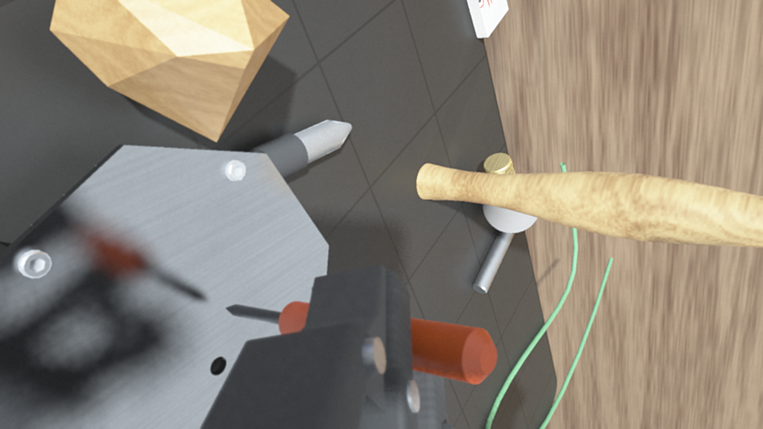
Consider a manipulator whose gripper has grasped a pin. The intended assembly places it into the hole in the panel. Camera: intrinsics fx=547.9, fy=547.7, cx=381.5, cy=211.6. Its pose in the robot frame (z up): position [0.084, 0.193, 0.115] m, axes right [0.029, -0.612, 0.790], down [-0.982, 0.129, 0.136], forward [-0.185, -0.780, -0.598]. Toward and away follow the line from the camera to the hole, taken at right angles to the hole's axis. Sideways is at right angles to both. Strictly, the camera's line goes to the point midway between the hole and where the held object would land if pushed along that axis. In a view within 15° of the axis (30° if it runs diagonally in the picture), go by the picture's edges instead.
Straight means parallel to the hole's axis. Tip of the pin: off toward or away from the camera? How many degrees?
Away, 10°
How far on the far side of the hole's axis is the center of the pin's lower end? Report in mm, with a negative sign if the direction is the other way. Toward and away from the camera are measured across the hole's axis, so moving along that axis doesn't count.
-10.0
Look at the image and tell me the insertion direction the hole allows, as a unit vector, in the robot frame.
[0.00, 0.00, -1.00]
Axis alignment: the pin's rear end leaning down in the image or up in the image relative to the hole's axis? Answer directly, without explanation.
up
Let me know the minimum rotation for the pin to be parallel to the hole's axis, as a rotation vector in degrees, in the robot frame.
[5, -10, 0]
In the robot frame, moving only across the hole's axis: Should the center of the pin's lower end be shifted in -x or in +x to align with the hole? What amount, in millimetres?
-x, 17.1 mm
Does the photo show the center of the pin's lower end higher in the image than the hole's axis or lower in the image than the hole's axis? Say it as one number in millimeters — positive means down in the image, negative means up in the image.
-13.9
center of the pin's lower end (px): (226, 308)
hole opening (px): (218, 366)
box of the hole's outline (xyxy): [210, 356, 226, 375]
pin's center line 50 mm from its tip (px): (363, 334)
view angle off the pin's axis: 32°
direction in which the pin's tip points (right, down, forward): [-0.72, 0.02, 0.69]
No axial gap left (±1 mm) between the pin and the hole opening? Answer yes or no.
no
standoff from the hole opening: 3.9 mm
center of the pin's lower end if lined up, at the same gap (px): (227, 370)
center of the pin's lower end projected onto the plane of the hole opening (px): (217, 304)
